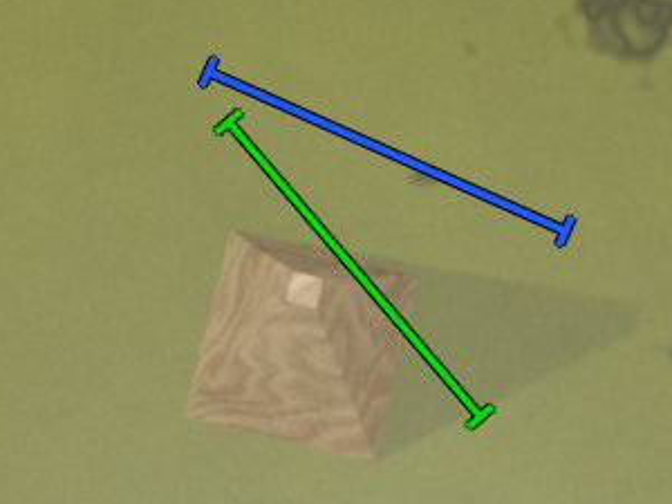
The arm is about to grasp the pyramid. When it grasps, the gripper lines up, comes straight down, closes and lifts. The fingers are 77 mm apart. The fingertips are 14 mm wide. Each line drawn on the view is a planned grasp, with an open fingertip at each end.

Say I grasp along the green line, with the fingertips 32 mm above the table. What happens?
It slips out as the fingers close.
